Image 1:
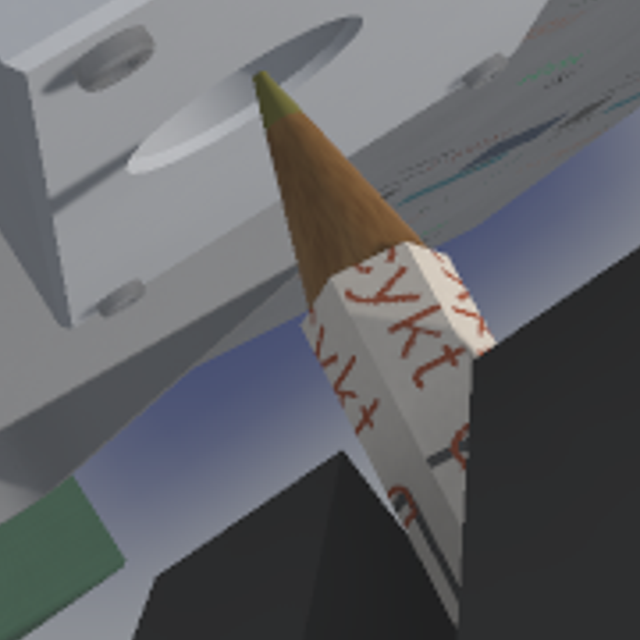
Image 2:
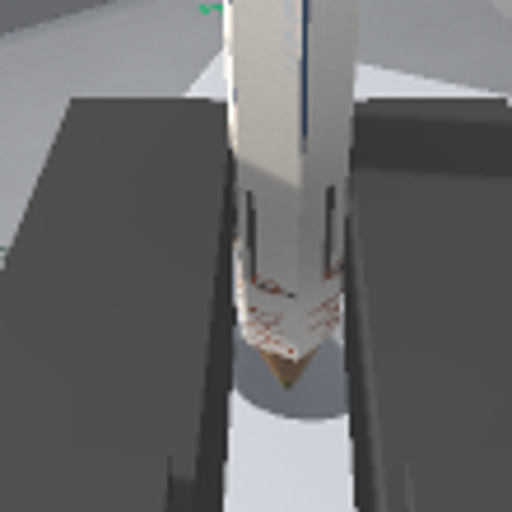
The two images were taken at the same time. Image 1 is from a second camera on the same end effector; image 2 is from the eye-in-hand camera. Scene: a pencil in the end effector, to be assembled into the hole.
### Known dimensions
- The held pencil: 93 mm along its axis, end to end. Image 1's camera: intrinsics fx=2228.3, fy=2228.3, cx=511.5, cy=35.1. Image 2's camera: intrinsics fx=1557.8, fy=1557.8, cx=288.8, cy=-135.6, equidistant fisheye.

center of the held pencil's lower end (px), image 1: (259, 76)
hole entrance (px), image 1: (246, 95)
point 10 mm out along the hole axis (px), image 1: (326, 217)
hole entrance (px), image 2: (311, 357)
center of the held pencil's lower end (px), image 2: (287, 385)
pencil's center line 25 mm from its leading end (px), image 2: (288, 278)
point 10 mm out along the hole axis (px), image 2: (312, 288)
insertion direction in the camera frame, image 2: [0.00, 0.89, 0.45]
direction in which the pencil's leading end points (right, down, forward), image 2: [0.00, 0.67, 0.74]
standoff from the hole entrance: 0.3 mm
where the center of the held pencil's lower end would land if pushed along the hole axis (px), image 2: (287, 387)
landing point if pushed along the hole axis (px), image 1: (257, 72)

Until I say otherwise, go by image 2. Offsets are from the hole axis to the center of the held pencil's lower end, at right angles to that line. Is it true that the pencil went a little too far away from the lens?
No

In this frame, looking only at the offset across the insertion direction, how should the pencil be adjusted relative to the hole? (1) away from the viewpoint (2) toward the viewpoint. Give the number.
1

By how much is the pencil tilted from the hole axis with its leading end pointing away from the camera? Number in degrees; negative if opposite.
+21

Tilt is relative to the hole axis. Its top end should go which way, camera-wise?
Away from the camera.

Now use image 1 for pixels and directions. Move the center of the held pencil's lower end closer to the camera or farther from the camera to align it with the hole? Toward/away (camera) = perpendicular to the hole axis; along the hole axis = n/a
farther
